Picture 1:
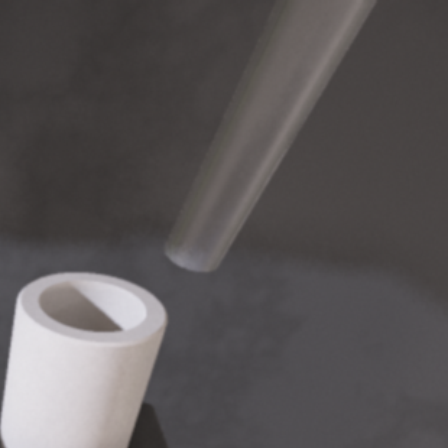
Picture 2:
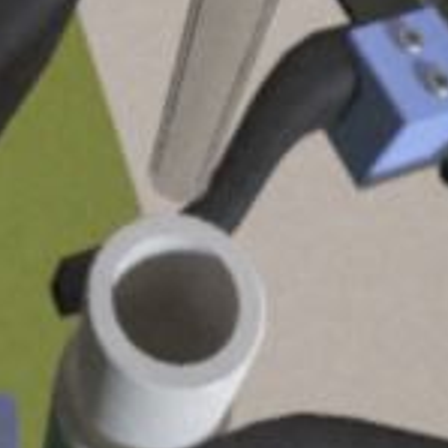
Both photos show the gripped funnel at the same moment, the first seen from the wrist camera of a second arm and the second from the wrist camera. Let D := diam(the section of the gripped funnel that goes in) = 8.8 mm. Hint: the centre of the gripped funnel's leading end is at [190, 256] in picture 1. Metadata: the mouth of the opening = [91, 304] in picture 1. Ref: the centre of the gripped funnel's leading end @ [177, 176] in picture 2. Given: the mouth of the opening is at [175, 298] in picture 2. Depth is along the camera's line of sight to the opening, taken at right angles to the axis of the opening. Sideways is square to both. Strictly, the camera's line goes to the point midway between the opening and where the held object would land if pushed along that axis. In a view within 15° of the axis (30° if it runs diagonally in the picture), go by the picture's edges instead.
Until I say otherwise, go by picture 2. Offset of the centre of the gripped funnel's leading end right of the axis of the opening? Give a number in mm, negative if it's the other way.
-4.0

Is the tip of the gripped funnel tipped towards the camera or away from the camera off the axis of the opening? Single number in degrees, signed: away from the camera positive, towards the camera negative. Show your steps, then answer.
Tip at [177, 176]
20 mm back along its center line: [211, 70]
If it were straight, that would be at [201, 94]
The difference has a component of 27.8 px away from the camera
At about 8.21 px/mm, that's 27.8 / 8.21 = 3.4 mm
Its rear end leans asin(3.4 / 20) = 10° that way, so its tip points towards the camera
So: -10

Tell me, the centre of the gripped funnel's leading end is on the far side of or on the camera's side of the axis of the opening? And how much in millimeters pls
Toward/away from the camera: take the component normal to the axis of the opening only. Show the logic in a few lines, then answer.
Picture 2: tip at [177, 176], opening at [175, 298]
Picture 1: tip at [190, 256], opening at [91, 304]
Let g be the gap along the axis, d the offset away from picture 2's camera, and s the offset to the right in picture 2
s ≈ -4.0 mm
In picture 2 it looks 12.7 mm out along the axis: 0.36 g + 0.93 d + 0.03 s = 12.7
In picture 1 it looks 7.9 mm out along the axis: 0.89 g - 0.19 d - 0.42 s = 7.9
Solving: g = 9.2 mm, d = 10.2 mm
So: 10.2 mm to the far side

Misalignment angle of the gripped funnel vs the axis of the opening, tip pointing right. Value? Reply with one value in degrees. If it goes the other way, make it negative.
0

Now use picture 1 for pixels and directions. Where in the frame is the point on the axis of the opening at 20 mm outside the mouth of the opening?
[124, 158]

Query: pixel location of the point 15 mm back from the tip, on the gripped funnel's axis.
[253, 137]

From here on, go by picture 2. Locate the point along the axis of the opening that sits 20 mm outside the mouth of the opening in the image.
[199, 230]

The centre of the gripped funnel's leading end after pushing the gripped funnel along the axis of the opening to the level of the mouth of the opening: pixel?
[168, 208]

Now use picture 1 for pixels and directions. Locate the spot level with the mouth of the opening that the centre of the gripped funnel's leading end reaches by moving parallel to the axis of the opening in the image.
[170, 319]

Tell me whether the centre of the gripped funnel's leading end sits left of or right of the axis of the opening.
right
